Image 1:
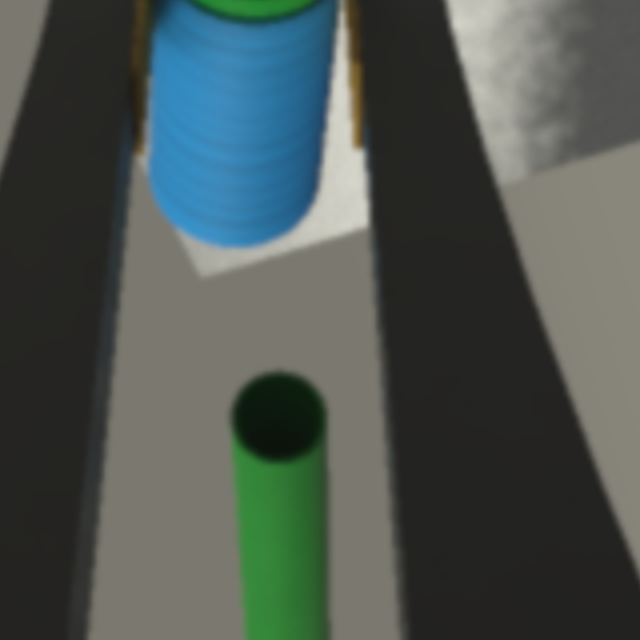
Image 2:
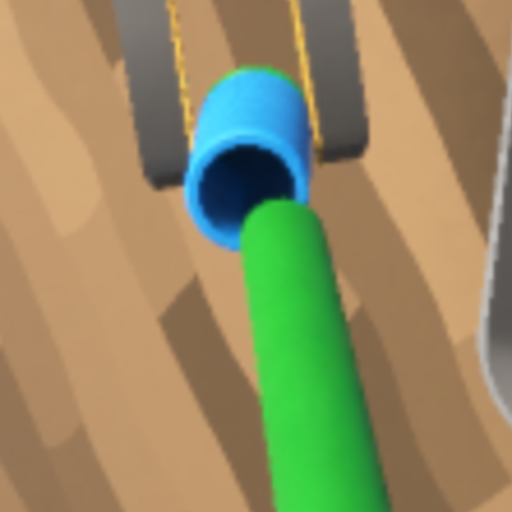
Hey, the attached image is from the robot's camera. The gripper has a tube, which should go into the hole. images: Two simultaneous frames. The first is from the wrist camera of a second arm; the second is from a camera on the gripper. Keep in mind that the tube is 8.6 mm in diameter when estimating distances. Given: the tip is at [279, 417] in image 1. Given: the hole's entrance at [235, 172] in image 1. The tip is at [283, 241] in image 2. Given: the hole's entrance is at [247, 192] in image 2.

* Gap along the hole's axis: 35.1 mm
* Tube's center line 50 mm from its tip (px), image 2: [312, 397]
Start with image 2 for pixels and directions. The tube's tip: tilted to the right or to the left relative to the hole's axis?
Left
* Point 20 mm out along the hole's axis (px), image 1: [225, 297]
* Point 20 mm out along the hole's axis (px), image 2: [241, 240]
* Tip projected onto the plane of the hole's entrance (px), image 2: [289, 157]
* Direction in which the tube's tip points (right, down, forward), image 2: [-0.05, -0.20, 0.98]
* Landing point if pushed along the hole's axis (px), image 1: [301, 209]
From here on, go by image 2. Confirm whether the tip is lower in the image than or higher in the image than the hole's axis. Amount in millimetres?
Higher, 3.9 mm
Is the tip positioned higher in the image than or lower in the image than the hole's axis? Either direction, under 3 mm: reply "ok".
Higher
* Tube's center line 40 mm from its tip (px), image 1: [286, 603]
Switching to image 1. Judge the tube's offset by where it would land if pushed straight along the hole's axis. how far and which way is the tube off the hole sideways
5.5 mm right
